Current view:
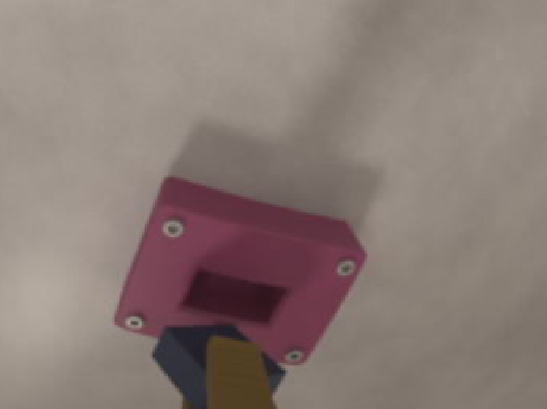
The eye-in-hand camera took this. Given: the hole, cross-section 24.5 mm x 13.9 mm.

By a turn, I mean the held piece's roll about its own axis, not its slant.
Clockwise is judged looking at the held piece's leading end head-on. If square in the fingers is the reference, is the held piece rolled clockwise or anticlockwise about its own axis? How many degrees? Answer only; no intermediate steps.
Anticlockwise, 7°
